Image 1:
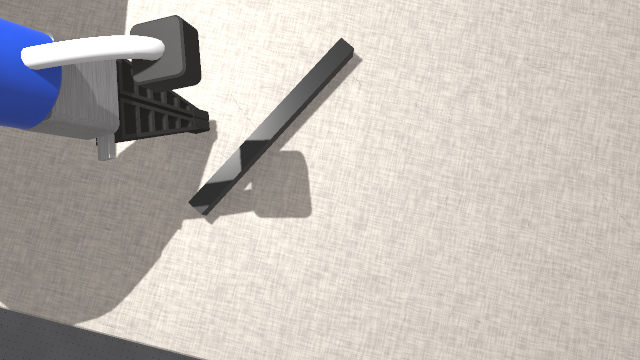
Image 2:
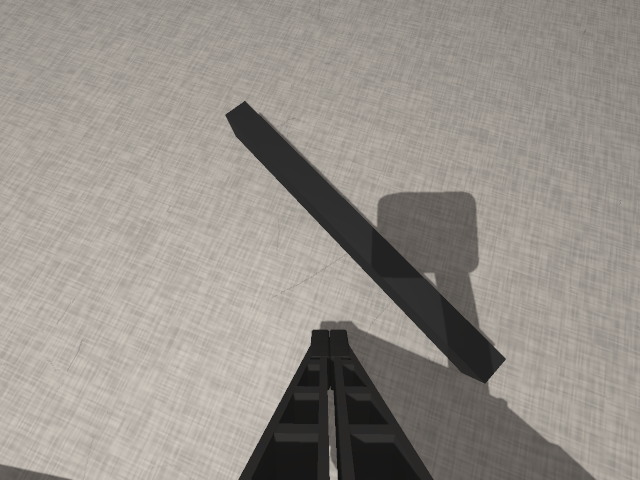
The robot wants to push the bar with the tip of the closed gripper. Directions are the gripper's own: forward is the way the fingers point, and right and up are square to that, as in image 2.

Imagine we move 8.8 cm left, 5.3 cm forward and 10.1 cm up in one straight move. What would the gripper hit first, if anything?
Nothing

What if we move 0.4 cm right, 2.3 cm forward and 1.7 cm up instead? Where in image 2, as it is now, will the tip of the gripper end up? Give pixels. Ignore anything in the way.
[334, 298]
